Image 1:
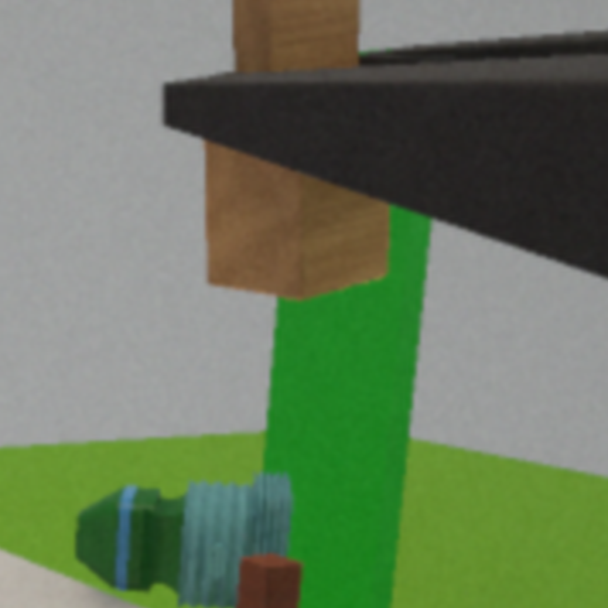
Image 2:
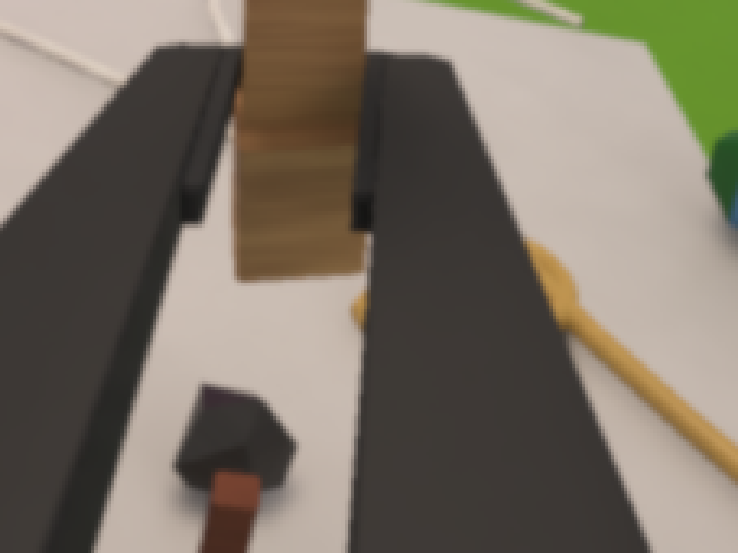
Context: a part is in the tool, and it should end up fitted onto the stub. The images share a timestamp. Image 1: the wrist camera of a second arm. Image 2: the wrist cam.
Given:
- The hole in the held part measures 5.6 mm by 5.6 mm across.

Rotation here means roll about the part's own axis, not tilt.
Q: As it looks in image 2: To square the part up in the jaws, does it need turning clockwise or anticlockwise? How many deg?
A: 10° clockwise

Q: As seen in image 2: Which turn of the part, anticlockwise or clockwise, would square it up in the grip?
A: Clockwise

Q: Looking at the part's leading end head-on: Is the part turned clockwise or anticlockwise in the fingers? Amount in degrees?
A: 10° clockwise

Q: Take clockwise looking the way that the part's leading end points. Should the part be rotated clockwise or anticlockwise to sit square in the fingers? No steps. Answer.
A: Clockwise
